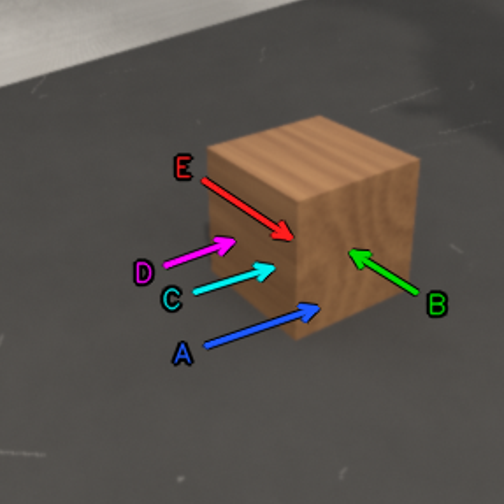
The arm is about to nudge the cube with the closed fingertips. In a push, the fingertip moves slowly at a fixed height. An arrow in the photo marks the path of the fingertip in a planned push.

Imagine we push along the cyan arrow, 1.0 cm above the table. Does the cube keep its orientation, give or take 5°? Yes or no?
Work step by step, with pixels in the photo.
The push goes from (195, 292) to (271, 268).
In the photo, it goes mostly right.
The center of mass is at (308, 219). Projected to the push's height, it's at (307, 256).
The push's line passes through the center of mass.
Pushing right, through the center of mass, slides it with almost no turn.
Answer: Yes
